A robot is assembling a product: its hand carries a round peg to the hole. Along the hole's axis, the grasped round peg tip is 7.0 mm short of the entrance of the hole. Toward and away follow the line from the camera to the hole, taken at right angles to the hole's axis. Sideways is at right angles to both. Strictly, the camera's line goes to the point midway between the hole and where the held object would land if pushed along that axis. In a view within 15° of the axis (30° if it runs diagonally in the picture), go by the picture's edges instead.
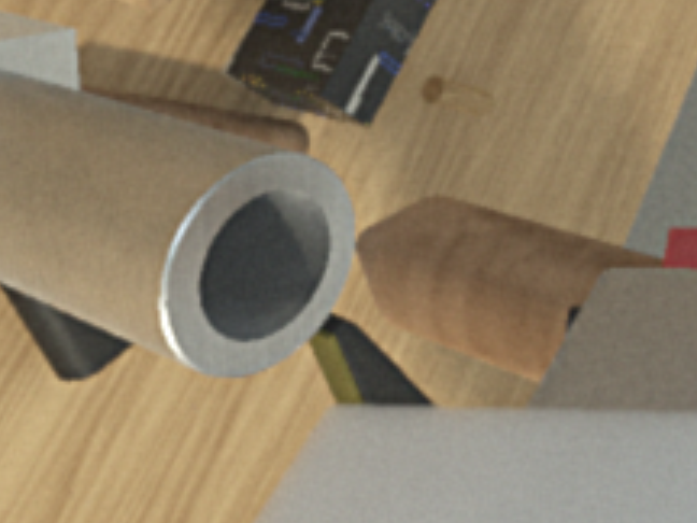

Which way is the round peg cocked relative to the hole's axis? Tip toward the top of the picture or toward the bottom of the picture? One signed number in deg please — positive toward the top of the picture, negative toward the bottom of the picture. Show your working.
Tip at (368,242)
30 mm back along its center line: (528,296)
If it were straight, that would be at (530,295)
The difference has a component of 1.5 px toward the bottom of the picture
At about 7.98 px/mm, that's 1.5 / 7.98 = 0.2 mm
Its back end leans asin(0.2 / 30) = 0° that way
Answer: 0
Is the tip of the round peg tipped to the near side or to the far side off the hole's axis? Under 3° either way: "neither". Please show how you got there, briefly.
Tip at (368,242)
30 mm back along its center line: (528,296)
If it were straight, that would be at (530,295)
The difference has a component of 0.9 px to the near side
At about 4.39 px/mm, that's 0.9 / 4.39 = 0.2 mm
Its back end leans asin(0.2 / 30) = 0° that way
Answer: neither
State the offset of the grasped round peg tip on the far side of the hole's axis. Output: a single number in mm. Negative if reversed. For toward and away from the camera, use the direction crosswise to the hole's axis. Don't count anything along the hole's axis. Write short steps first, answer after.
Tip at (368,242), hole at (268,264)
Gap along the axis ≈ 7.0 mm
Pushed straight in, it lands at (335,231)
Its miss has a component of 47.1 px to the far side
Scale that way ≈ 5.23 px/mm
Offset = 47.1 / 5.23 = 9.0 mm
Answer: +9.0
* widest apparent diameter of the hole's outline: 164 px
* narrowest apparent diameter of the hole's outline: 115 px
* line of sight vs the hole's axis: 43°
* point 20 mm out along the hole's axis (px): (371,301)
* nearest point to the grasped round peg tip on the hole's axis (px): (302,277)
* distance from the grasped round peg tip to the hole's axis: 11.5 mm
